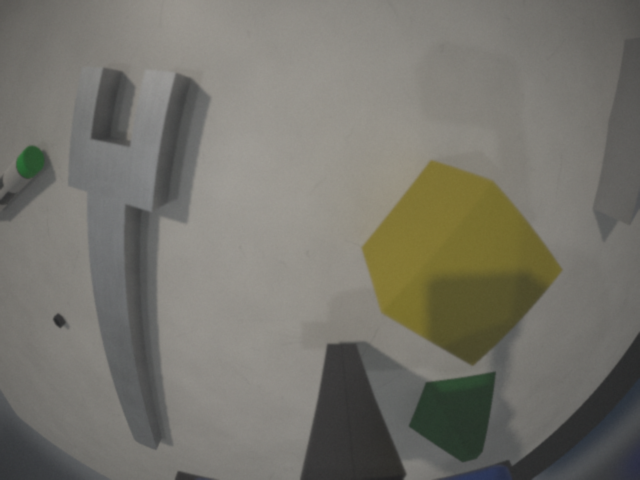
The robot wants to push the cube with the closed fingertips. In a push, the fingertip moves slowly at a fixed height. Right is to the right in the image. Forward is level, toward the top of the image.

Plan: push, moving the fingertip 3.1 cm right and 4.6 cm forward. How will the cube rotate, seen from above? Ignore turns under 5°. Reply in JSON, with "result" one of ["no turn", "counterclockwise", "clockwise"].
{"result": "no turn"}

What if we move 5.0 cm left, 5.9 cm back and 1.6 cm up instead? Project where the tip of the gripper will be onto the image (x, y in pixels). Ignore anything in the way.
(254, 434)

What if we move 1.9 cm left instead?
(302, 354)

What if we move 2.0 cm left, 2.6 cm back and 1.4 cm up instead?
(300, 406)
